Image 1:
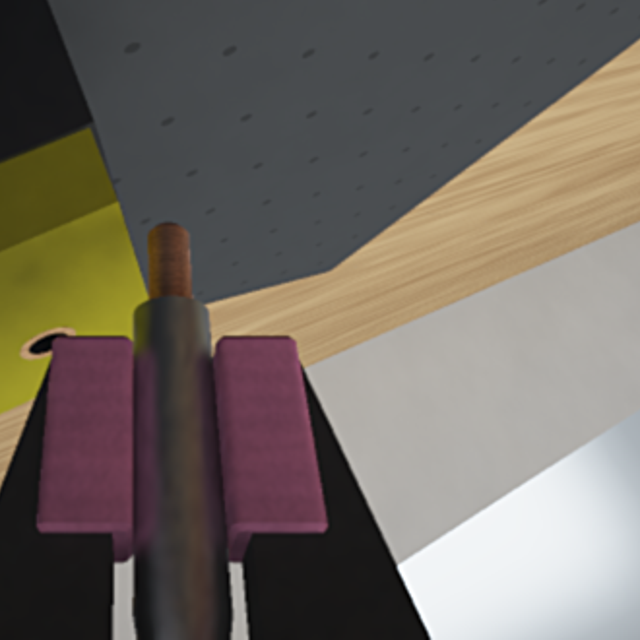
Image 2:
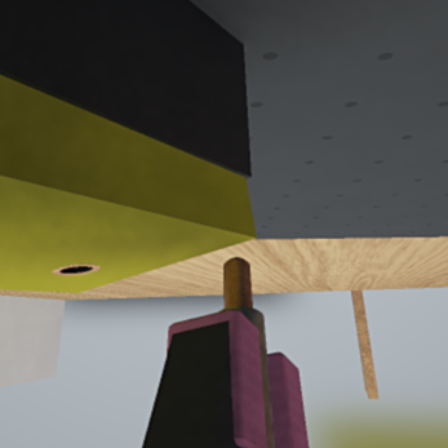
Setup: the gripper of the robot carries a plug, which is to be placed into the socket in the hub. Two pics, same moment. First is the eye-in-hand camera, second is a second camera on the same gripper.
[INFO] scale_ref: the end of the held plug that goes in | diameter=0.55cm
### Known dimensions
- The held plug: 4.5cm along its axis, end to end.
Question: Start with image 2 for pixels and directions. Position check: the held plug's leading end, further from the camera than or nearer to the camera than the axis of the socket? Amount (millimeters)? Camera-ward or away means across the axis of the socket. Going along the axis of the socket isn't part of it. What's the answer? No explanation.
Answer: further, 2.2 mm
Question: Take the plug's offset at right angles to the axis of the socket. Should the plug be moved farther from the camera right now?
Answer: No
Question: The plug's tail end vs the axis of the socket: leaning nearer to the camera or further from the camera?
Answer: nearer
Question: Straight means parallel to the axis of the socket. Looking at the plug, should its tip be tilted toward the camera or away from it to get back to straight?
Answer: toward
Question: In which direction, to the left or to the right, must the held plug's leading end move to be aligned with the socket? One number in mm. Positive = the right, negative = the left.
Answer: -31.2
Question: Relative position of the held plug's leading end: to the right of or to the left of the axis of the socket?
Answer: right
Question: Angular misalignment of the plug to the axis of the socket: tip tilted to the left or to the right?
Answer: right
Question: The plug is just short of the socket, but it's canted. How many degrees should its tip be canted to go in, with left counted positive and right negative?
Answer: +9.1°
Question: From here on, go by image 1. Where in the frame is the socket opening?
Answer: (48, 343)
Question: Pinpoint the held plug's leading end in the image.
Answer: (167, 229)
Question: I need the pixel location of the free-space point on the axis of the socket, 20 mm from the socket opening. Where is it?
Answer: (87, 496)
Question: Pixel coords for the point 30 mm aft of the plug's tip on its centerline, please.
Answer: (178, 509)
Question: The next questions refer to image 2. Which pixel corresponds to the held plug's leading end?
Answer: (236, 262)
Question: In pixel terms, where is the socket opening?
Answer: (76, 269)
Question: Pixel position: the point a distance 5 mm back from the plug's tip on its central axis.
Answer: (237, 286)
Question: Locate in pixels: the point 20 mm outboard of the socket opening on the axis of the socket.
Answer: (73, 396)
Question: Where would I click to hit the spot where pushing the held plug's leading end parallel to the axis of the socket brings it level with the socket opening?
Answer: (234, 251)
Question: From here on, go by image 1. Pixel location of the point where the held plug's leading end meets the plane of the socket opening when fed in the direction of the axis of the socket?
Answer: (162, 216)
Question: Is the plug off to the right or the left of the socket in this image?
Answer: The right
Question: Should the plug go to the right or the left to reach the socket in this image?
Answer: The left
